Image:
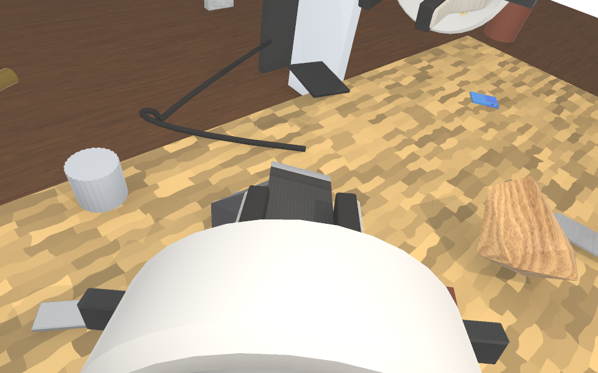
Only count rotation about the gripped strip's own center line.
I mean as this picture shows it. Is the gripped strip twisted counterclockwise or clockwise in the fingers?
clockwise
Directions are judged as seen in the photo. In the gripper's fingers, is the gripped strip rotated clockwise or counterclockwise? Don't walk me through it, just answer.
clockwise
